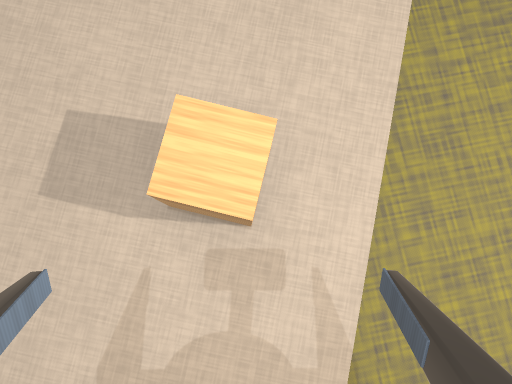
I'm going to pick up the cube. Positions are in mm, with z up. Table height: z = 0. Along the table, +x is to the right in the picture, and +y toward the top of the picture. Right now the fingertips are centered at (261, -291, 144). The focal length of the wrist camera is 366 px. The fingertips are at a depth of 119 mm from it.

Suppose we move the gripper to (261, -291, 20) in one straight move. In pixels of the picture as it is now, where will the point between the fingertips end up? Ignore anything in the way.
(232, 262)

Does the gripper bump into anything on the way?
No.
